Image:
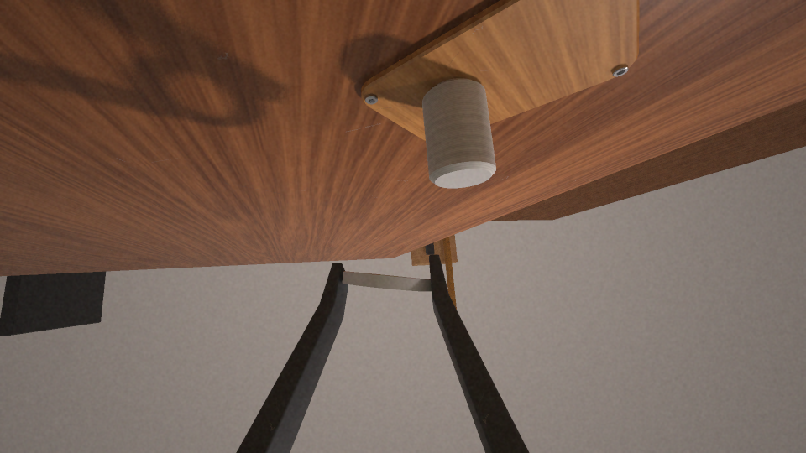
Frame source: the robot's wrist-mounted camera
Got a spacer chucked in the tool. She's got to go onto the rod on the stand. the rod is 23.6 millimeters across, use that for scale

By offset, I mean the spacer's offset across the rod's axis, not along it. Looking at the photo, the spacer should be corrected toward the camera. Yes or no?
Yes
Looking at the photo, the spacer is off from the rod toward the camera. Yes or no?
No
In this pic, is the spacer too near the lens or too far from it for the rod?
Too far
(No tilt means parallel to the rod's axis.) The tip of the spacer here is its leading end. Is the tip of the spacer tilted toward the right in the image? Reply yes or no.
yes
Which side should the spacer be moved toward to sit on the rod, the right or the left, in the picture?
right
